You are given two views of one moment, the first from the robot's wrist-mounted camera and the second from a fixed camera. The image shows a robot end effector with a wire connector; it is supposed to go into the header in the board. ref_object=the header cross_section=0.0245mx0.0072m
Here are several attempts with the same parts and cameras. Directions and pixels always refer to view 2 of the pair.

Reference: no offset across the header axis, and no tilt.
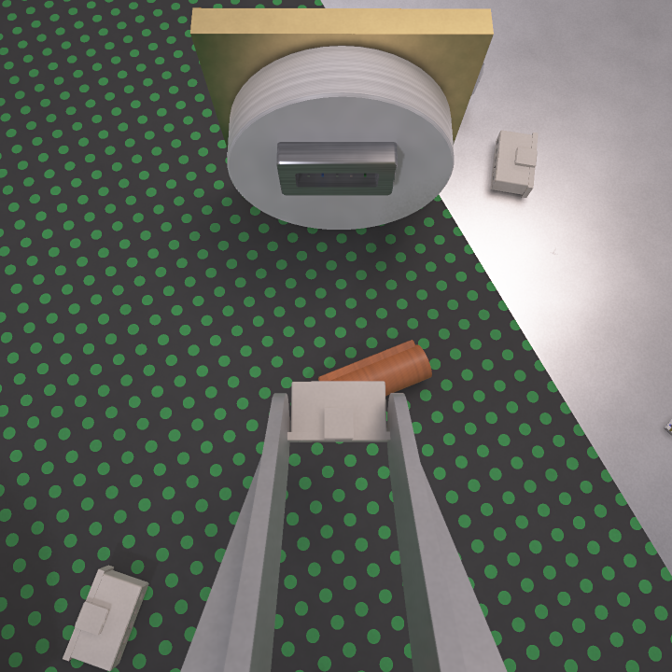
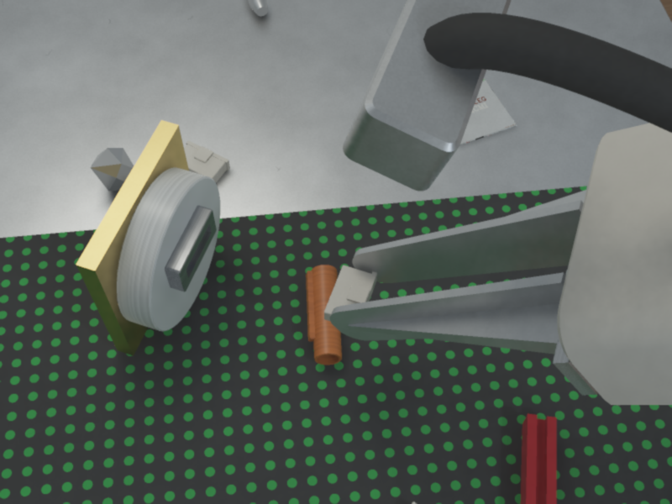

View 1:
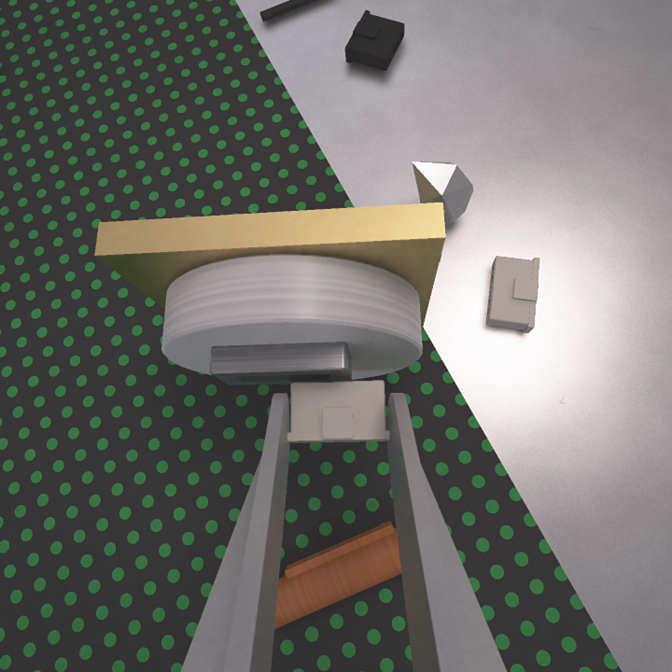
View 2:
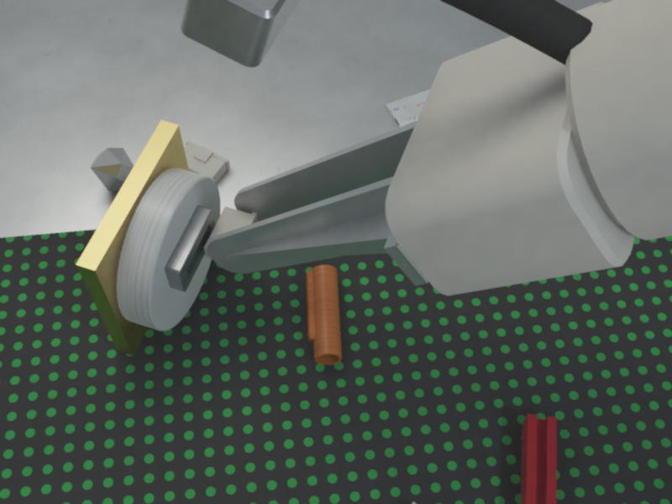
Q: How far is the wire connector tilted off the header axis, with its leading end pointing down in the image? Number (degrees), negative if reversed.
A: 0
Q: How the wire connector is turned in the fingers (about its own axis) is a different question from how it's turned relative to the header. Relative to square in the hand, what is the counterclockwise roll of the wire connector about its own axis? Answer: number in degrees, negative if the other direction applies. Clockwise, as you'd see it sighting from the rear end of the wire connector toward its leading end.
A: 3
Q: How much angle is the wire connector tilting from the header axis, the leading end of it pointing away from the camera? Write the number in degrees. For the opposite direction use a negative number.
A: 0
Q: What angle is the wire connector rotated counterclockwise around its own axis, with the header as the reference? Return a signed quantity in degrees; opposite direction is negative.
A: -3
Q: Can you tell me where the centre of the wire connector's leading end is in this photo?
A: [215, 230]
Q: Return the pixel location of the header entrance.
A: [199, 250]
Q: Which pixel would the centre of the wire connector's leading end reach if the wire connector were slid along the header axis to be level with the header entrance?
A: [212, 230]

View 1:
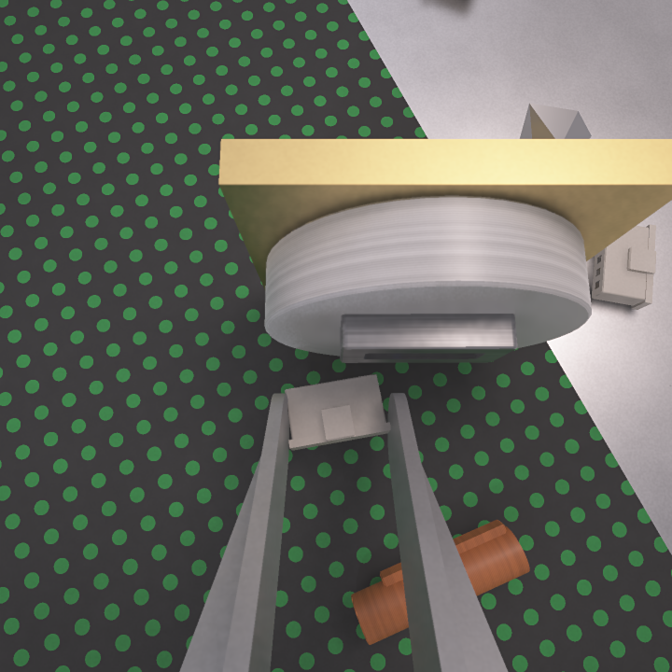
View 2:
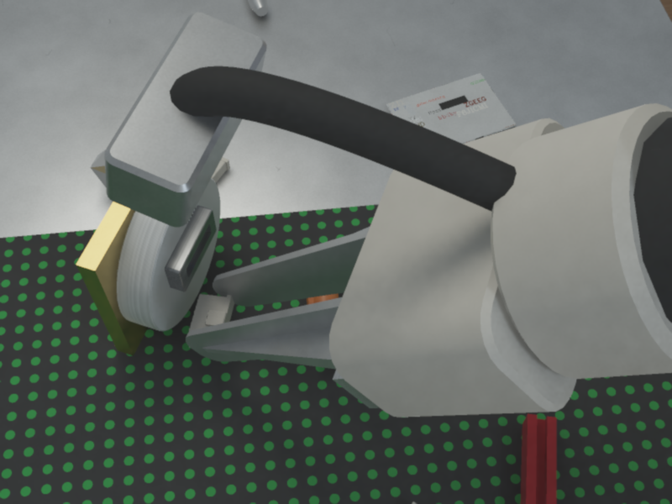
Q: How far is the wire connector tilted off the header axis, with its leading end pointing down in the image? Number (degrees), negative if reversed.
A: 11
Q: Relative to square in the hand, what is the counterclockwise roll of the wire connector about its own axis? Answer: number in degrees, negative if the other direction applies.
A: 0
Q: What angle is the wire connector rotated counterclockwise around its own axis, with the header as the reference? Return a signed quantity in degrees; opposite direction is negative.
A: 0
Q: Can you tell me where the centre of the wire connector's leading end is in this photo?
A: [194, 320]
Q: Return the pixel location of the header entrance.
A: [199, 250]
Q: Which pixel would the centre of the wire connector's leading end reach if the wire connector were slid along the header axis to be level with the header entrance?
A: [189, 318]
